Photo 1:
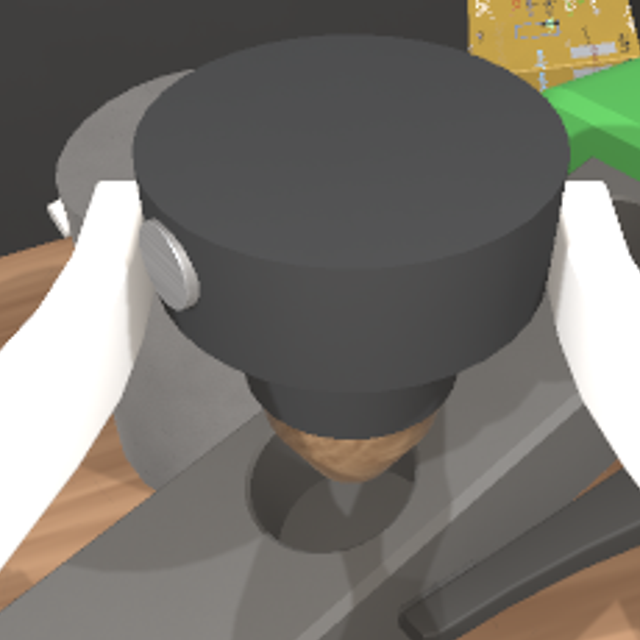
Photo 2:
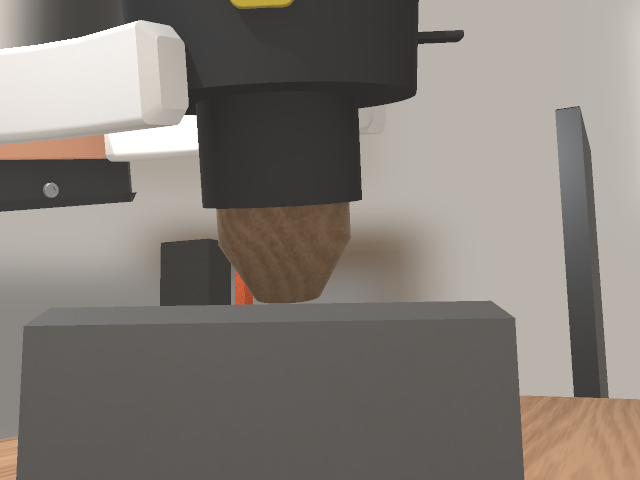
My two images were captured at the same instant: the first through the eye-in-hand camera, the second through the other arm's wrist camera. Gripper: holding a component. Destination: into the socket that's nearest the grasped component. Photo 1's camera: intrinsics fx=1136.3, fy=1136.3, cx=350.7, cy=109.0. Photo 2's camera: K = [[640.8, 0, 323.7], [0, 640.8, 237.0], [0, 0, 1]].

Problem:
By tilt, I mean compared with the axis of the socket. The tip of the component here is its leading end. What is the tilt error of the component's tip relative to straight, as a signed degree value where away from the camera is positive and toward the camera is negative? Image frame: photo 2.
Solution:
+14°
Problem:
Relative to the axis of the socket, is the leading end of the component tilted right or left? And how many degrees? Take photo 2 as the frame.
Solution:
right, 2°
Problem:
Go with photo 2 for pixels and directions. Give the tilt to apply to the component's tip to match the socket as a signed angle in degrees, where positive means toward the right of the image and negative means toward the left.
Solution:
-2°
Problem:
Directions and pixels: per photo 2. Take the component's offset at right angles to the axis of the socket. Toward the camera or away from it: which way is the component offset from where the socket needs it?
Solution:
Toward
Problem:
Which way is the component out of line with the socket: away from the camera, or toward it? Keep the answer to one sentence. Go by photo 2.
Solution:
It is out of line toward the camera.
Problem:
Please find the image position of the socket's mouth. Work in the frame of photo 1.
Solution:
(331, 471)
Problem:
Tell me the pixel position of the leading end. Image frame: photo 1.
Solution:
(351, 450)
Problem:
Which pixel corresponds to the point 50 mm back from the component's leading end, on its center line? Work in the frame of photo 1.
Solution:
(351, 194)
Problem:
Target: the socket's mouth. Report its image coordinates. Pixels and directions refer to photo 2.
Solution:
(300, 318)
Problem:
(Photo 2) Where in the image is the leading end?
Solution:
(288, 296)
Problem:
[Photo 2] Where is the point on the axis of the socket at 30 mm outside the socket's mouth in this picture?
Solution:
(298, 180)
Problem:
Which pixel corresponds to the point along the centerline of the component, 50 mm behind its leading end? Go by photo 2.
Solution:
(274, 51)
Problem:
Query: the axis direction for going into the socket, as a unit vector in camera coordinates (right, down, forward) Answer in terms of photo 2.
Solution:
[0.02, 0.99, -0.14]
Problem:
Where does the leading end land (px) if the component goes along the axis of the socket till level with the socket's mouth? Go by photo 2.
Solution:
(288, 318)
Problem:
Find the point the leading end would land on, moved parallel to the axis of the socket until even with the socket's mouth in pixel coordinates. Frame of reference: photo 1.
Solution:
(356, 466)
